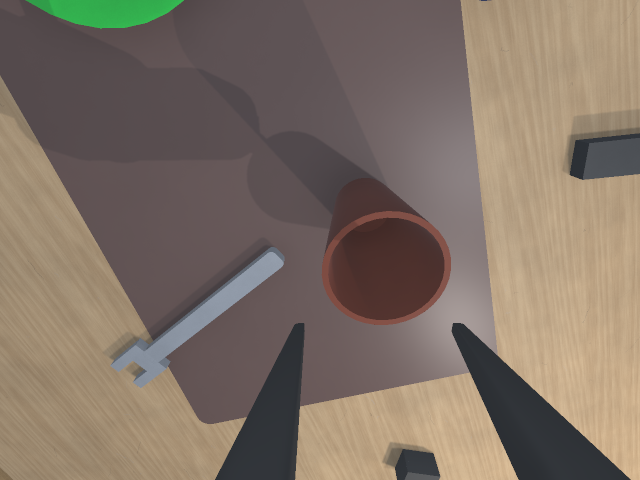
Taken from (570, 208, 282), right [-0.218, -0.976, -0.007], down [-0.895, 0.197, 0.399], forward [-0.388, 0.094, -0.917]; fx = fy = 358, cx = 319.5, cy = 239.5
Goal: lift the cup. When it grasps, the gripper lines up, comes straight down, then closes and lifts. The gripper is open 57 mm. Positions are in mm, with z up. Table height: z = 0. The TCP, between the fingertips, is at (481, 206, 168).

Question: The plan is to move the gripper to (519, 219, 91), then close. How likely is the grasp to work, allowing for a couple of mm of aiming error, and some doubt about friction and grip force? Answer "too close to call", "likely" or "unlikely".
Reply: unlikely

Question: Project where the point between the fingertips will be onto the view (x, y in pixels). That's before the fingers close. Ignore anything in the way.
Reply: (323, 186)

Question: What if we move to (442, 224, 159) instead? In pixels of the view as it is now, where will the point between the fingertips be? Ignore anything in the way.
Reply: (350, 390)

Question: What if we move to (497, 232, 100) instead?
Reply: (310, 235)
